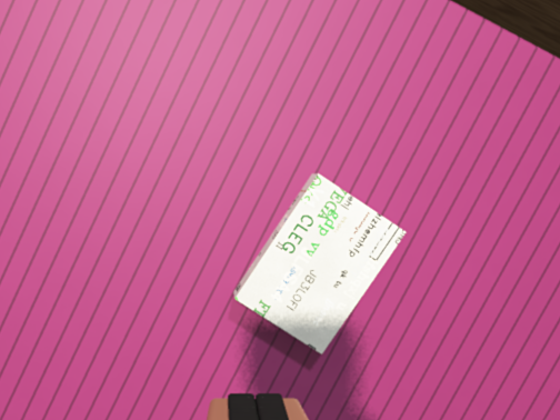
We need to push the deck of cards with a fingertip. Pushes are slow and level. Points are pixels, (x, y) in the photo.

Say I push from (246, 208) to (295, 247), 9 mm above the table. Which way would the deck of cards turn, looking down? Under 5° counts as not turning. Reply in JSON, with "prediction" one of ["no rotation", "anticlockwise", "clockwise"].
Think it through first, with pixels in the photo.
In the photo, it goes mostly right.
The center of mass is at (316, 262).
The push's line passes through the center of mass.
Pushing right, through the center of mass, slides it with almost no turn.
Answer: {"prediction": "no rotation"}
